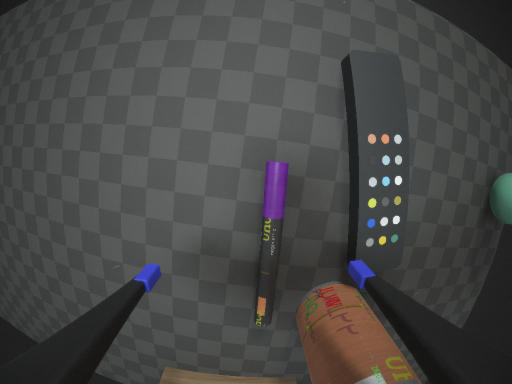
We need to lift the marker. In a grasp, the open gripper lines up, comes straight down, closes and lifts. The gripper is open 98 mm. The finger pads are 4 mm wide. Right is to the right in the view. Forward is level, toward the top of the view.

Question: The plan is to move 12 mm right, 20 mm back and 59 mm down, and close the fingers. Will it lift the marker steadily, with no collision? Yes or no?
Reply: No
